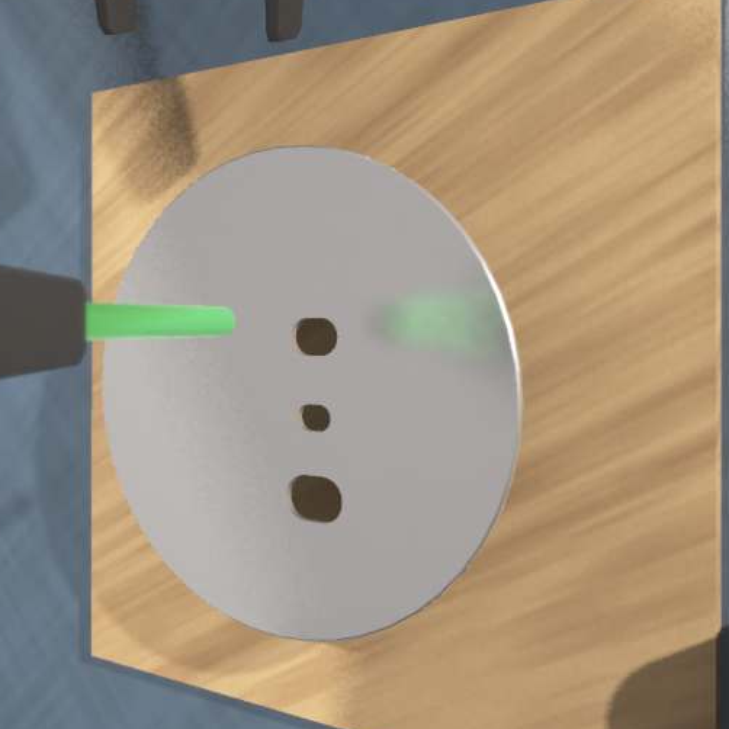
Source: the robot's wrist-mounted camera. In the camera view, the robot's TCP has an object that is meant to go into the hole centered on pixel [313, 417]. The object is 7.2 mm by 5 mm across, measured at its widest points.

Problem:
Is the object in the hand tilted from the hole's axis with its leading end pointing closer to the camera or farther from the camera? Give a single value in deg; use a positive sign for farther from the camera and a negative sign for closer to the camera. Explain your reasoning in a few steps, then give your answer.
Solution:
Leading end at (217, 321)
30 mm back along its center line: (110, 321)
If it were straight, that would be at (87, 320)
The difference has a component of 21.9 px closer to the camera
At about 5.18 px/mm, that's 21.9 / 5.18 = 4.2 mm
Its back end leans asin(4.2 / 30) = 8° that way, so its leading end points farther from the camera
Answer: +8
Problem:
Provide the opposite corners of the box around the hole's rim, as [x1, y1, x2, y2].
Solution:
[297, 404, 330, 431]
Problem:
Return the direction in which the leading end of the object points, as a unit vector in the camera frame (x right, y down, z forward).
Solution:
[0.45, 0.00, 0.89]
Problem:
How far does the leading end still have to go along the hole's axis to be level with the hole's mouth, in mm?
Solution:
31.1 mm
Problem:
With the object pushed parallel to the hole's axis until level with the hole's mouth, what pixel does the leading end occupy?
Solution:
(313, 321)
